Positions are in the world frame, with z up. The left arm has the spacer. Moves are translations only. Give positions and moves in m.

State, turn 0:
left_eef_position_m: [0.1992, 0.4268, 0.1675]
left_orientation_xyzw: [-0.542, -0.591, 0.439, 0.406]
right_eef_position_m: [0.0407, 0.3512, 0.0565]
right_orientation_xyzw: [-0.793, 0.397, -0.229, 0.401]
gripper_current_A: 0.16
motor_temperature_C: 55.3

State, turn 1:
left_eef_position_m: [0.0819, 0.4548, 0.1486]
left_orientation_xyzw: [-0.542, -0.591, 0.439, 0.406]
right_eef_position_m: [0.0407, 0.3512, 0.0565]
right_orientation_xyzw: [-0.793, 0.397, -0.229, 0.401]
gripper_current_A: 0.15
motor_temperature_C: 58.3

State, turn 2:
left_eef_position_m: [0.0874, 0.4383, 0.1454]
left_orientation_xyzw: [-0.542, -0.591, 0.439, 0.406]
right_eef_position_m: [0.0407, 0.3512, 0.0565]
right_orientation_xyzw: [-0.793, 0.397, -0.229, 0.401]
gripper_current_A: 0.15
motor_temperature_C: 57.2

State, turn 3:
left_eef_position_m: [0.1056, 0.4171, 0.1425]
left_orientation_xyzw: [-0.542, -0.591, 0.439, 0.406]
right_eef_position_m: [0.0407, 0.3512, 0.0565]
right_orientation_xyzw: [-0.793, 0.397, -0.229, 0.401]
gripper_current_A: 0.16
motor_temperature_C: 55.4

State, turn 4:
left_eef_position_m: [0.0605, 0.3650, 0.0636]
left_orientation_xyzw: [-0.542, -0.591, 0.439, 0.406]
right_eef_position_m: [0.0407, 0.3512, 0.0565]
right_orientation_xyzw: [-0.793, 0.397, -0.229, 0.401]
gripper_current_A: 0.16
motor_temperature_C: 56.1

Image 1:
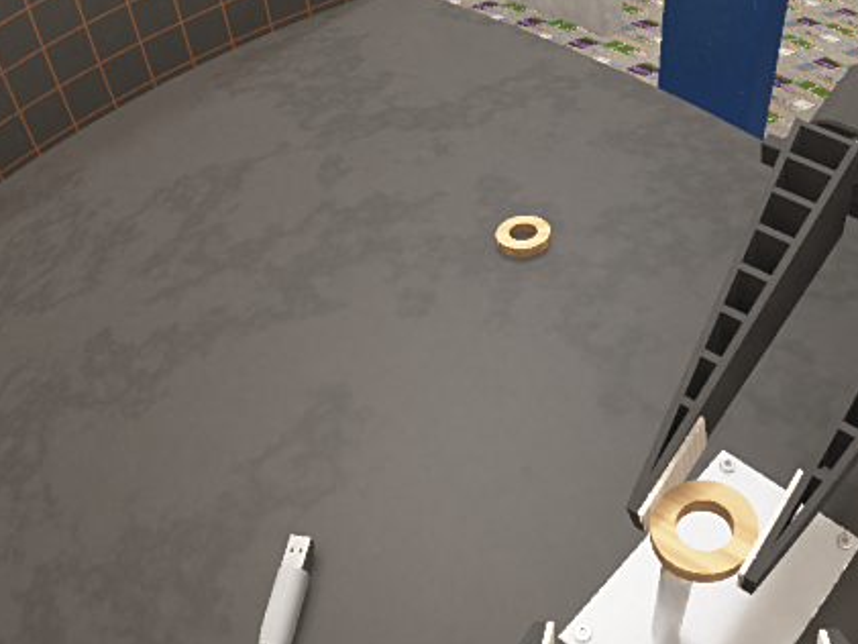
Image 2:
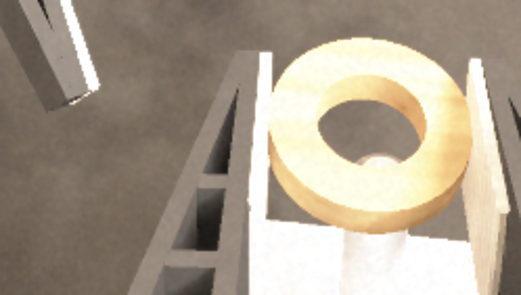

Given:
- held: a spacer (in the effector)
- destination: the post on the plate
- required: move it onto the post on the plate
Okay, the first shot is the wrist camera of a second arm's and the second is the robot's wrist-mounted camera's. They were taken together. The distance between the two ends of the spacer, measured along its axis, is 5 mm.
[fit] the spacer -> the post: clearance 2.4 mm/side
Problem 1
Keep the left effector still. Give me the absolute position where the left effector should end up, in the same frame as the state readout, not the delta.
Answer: [0.0605, 0.3650, 0.0636]
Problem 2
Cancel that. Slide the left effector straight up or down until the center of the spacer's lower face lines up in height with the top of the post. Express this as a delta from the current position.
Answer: [0.0000, 0.0000, -0.0127]
